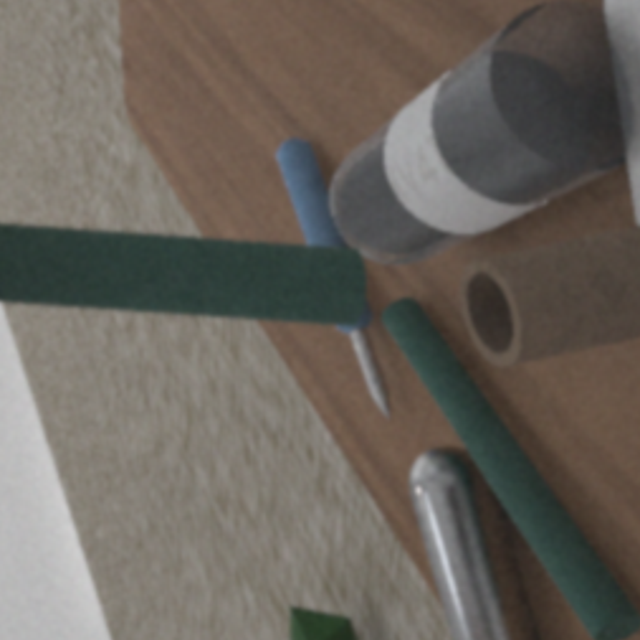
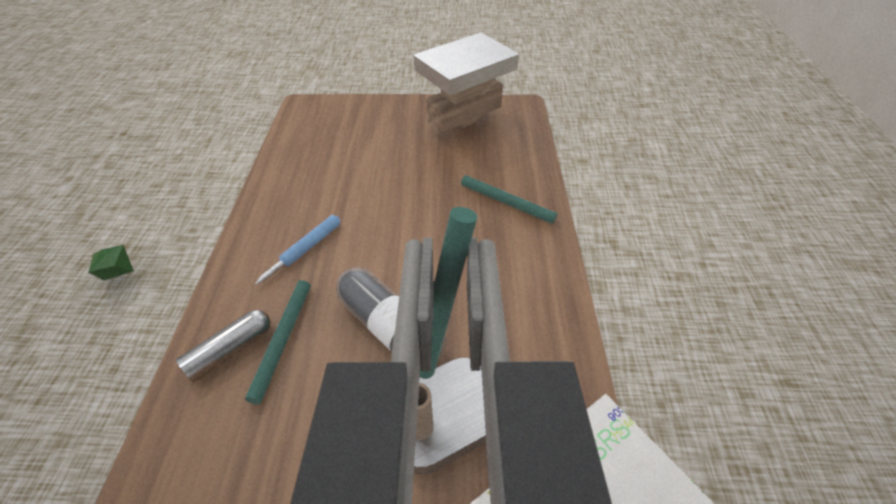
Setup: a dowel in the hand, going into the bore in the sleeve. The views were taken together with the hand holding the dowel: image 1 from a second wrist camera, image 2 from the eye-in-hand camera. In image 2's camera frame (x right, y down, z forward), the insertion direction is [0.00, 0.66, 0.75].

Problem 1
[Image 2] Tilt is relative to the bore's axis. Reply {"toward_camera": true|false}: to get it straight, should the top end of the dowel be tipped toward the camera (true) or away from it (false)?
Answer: {"toward_camera": true}
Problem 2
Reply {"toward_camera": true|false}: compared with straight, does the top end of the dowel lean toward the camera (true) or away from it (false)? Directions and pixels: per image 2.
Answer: {"toward_camera": false}
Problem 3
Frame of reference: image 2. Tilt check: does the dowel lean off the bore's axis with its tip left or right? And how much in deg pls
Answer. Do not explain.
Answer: 13° left
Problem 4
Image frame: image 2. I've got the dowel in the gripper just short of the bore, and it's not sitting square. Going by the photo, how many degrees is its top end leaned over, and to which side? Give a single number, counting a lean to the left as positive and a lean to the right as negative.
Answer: -13°
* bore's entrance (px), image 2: [417, 395]
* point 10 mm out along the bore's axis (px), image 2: [415, 383]
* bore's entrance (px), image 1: [489, 313]
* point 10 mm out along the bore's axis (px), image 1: [387, 334]
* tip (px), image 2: [424, 370]
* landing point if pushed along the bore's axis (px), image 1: [469, 262]
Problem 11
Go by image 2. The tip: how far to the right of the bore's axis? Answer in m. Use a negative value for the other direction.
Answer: 0.0035
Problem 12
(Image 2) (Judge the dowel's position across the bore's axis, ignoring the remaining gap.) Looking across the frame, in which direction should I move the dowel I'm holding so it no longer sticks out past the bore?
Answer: To the left.
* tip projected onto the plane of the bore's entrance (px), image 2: [425, 385]
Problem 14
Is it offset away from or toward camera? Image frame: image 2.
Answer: Away
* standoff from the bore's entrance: 0.0117 m
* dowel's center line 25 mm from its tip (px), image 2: [437, 320]
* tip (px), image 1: [351, 287]
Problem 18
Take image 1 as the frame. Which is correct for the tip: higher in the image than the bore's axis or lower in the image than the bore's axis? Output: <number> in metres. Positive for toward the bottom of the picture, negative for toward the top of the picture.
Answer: -0.0049
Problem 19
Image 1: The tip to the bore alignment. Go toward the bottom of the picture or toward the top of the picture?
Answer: down
